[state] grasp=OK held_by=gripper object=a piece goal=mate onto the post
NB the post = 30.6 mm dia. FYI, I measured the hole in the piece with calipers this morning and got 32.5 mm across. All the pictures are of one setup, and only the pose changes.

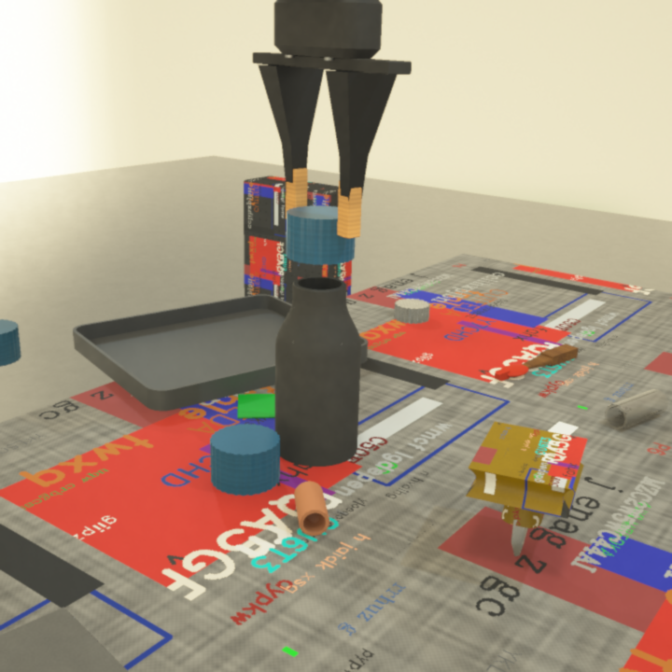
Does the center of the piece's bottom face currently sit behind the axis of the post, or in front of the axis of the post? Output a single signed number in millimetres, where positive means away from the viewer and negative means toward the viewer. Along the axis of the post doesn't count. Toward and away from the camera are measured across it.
0.0

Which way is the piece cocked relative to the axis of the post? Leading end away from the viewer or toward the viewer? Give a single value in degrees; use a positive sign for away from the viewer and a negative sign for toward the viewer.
0.0

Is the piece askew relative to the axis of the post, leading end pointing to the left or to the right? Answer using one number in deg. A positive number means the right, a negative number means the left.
0.0

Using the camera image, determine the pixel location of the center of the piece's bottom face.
(320, 256)

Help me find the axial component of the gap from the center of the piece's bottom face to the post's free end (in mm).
15.8 mm

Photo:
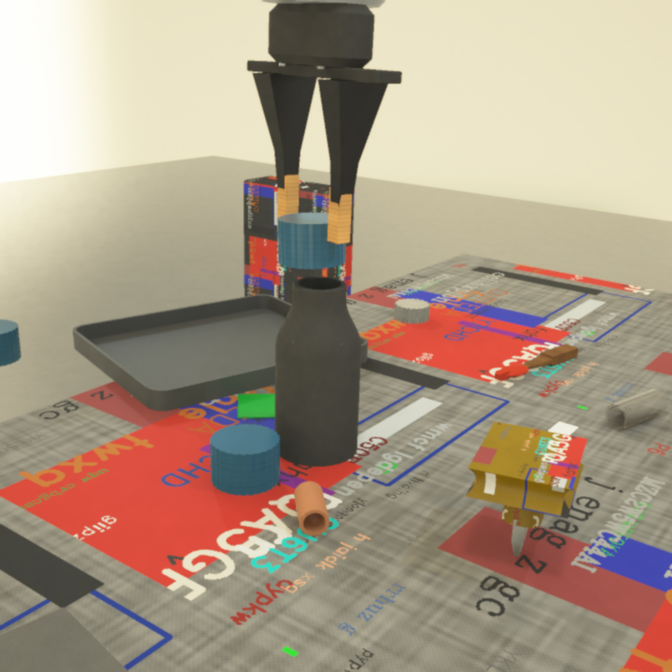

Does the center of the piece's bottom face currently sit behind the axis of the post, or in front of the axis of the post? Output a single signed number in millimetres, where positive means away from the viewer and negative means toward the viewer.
5.8

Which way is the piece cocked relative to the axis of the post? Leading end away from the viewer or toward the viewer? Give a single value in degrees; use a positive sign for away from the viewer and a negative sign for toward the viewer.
-1.8

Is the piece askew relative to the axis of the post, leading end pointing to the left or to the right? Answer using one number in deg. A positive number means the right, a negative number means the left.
1.8

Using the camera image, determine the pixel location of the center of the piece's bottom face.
(312, 261)

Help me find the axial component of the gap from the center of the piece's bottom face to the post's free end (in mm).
11.1 mm

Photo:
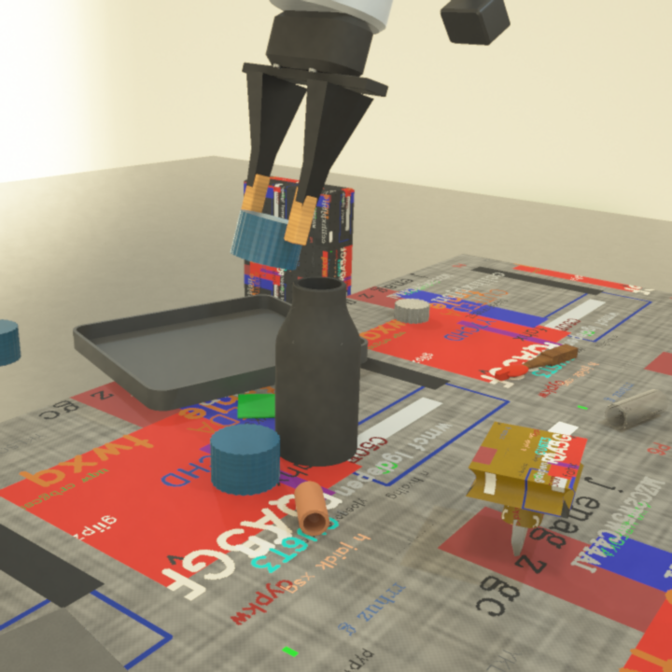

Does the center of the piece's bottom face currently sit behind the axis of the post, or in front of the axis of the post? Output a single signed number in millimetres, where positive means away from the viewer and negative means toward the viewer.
7.6

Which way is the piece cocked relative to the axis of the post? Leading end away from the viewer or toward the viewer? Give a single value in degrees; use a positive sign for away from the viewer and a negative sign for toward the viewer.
-8.1

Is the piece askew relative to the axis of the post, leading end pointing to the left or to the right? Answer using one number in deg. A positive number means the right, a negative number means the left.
-13.7

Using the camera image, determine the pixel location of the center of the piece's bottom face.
(263, 260)

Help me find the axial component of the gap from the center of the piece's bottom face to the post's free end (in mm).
10.7 mm

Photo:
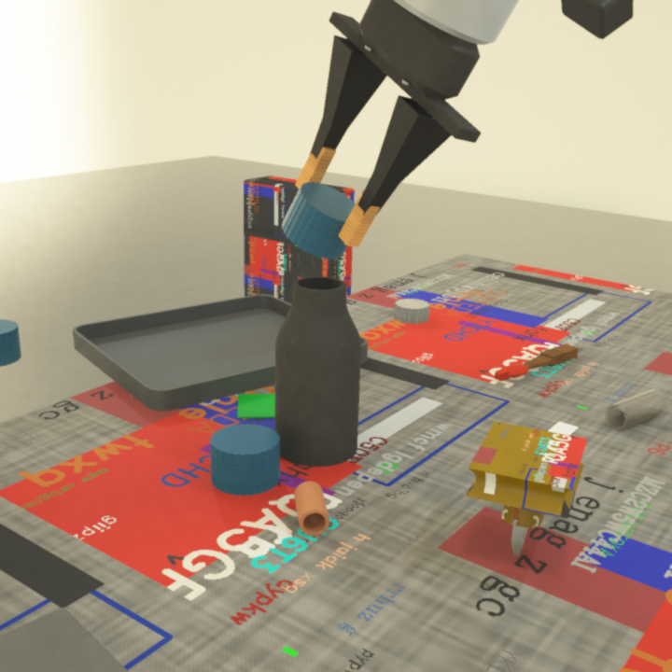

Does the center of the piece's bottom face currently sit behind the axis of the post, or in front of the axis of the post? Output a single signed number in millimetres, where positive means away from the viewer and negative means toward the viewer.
5.8

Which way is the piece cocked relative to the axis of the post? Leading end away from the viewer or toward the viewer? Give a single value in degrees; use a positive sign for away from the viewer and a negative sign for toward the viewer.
14.8

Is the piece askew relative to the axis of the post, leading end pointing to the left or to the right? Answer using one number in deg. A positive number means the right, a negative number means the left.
-24.0

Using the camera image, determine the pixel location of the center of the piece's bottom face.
(313, 238)

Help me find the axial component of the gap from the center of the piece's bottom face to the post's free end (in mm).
24.4 mm

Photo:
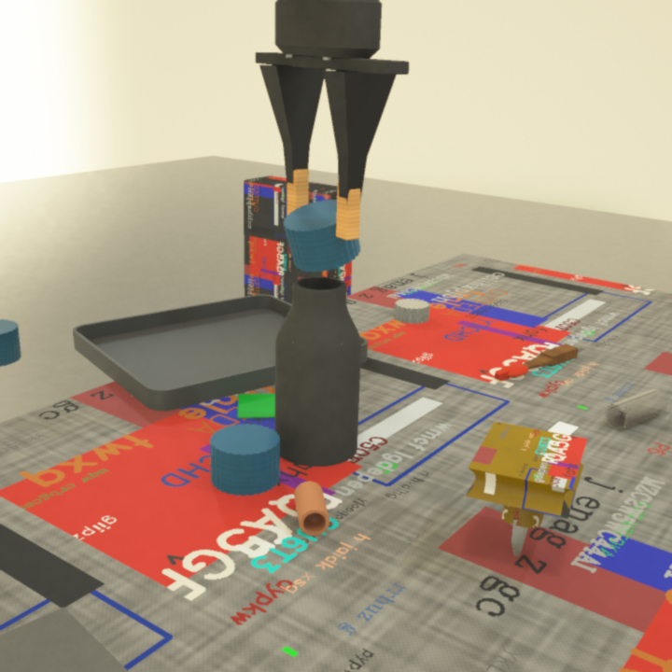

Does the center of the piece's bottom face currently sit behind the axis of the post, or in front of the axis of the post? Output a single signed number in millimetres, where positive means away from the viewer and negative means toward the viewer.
-1.0

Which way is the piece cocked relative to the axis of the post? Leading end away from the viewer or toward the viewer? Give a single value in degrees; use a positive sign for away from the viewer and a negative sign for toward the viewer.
12.4

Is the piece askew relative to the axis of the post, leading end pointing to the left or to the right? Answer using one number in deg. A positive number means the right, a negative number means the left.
14.0

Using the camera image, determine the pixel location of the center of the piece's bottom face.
(327, 255)

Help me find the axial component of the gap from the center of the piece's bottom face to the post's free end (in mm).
16.8 mm
